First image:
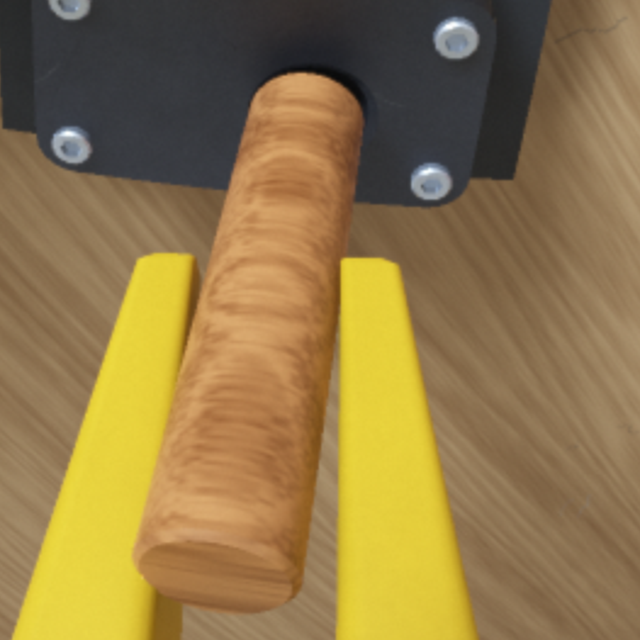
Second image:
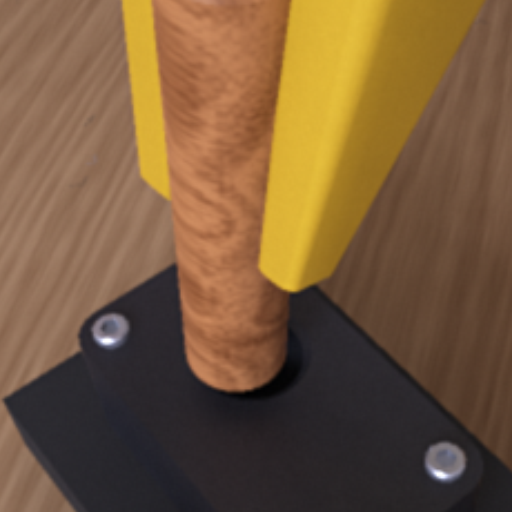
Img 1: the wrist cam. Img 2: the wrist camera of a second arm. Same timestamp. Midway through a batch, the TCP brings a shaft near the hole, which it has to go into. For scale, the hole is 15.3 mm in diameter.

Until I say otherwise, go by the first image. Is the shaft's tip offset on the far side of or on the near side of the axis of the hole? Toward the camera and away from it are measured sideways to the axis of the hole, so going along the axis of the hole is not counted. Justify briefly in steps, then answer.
The first image: leading end at [307, 115], hole at [312, 117]
The second image: leading end at [236, 350], hole at [254, 352]
Let g be the gap along the axis, d the offset away from the first image's camera, and s the offset to the right in the first image
s ≈ -0.8 mm
In the first image it looks -0.2 mm out along the axis: 0.58 g + 0.81 d = -0.2
In the second image it looks -2.7 mm across the axis (right is positive): 0.84 d - 0.54 s = -2.7
Solving: g = 4.9 mm, d = -3.7 mm
=> near side
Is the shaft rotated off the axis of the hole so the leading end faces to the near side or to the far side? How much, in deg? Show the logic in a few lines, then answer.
If it were straight, the shaft would be seen about 36° from end-on
It's seen about 38° from end-on
Its tail end leans 38 - 36 = 2° to the far side, so its leading end points to the near side
=> near side, 2°
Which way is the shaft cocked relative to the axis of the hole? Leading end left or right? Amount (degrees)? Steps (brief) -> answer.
Leading end at [307, 115]
50 mm back along its center line: [248, 410]
If it were straight, that would be at [288, 402]
The difference has a component of 39.6 px left
At about 10.26 px/mm, that's 39.6 / 10.26 = 3.9 mm
Its tail end leans asin(3.9 / 50) = 4° that way, so its leading end points right
=> right, 4°
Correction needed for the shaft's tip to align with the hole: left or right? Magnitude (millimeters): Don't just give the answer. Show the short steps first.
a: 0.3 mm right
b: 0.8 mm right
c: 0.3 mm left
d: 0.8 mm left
Leading end at [307, 115], hole at [312, 117]
Gap along the axis ≈ 4.8 mm
Pushed straight in, it lands at [308, 95]
Its miss has a component of 5.8 px left
Scale that way ≈ 7.35 px/mm
Offset = 5.8 / 7.35 = 0.8 mm
=> b
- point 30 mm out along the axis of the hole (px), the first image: [304, 264]
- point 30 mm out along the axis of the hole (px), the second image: [237, 223]
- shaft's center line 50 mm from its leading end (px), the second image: [230, 105]
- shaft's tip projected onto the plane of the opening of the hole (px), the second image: [239, 368]
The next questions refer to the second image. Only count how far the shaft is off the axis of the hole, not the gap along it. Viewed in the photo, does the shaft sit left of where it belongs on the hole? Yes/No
Yes
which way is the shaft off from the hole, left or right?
left
